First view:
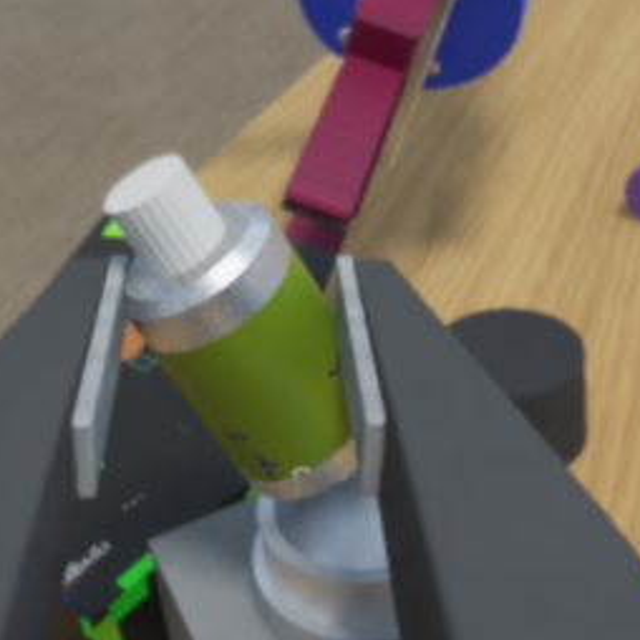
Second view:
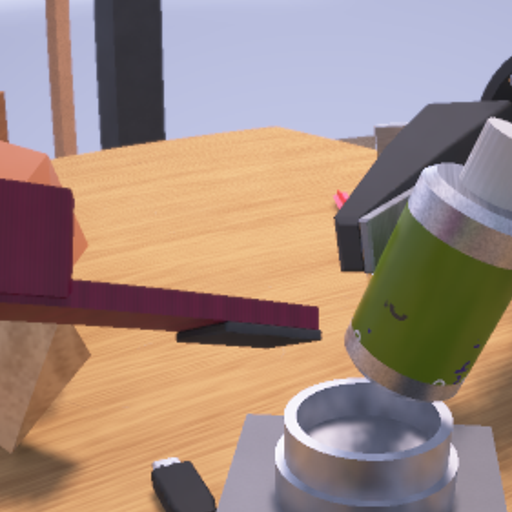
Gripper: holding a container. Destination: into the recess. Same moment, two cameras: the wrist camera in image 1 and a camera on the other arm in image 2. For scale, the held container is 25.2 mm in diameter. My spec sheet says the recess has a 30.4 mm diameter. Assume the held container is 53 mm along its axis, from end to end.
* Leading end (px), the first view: (320, 441)
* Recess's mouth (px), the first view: (364, 497)
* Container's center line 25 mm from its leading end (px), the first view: (242, 327)
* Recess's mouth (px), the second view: (368, 415)
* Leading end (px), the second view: (398, 367)
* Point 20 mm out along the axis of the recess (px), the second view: (372, 327)
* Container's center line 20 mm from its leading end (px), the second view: (441, 286)
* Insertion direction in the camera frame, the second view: [-0.02, 0.85, 0.53]
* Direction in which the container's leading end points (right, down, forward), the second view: [-0.36, 0.71, 0.60]
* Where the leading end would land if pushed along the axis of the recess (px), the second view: (395, 421)
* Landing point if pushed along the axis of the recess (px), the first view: (329, 503)
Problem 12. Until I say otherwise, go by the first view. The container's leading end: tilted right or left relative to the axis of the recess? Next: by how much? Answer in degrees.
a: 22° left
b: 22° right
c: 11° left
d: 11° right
b
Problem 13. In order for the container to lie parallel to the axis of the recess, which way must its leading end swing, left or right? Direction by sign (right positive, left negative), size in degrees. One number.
-22
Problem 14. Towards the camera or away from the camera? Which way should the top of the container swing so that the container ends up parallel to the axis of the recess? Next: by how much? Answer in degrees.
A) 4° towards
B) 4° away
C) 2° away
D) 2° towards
C
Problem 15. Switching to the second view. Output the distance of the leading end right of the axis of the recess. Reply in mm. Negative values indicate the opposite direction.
5.5
